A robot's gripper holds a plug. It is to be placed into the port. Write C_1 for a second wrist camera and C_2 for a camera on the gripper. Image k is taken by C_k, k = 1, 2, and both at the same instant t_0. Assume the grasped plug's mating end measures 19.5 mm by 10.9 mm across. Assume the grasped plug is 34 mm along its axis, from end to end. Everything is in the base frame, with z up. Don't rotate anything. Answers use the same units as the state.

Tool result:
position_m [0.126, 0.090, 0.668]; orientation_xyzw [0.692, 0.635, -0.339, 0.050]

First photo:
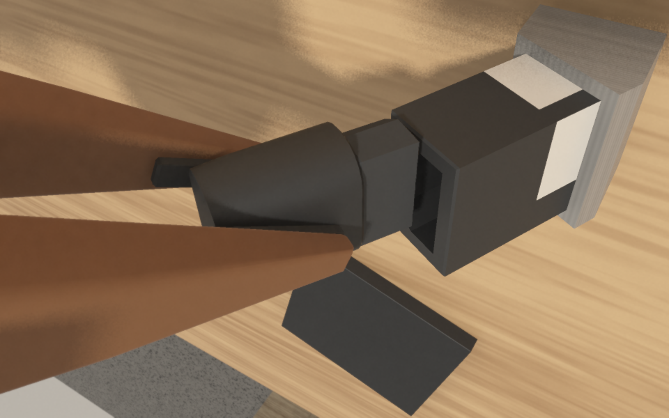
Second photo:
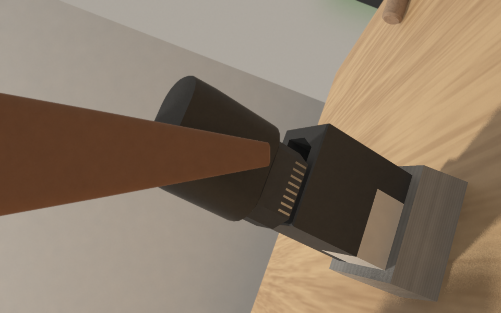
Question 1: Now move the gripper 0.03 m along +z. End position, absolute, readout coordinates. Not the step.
[0.126, 0.090, 0.698]
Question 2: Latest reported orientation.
[0.692, 0.635, -0.339, 0.050]
